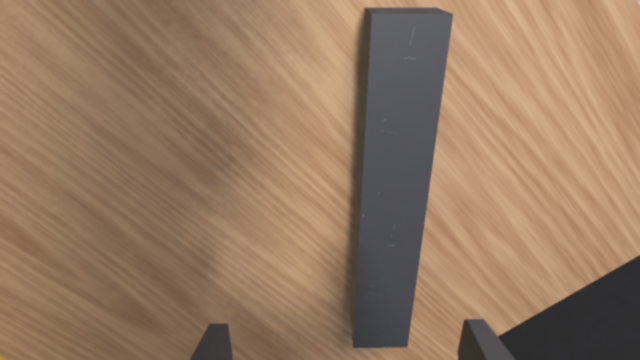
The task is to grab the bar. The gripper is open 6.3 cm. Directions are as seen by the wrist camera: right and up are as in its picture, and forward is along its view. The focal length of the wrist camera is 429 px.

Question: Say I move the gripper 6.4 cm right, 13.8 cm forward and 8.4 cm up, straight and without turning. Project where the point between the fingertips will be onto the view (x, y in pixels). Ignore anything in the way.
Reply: [439, 110]

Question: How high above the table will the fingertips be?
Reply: 0.9 cm

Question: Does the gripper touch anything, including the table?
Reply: Yes
